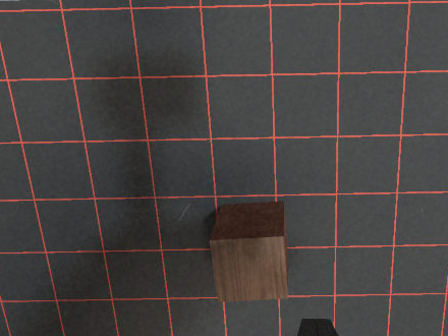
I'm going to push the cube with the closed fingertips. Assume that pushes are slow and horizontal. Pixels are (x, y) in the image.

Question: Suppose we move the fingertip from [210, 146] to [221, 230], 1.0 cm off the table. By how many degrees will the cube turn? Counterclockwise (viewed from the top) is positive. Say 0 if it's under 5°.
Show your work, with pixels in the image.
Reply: In the image, it goes mostly down.
The center of mass is at [252, 248]. Projected to the push's height, it's at [254, 239].
The push's line passes left of the center of mass.
Pushing down, left of the center of mass, turns it counterclockwise.
Answer: 20
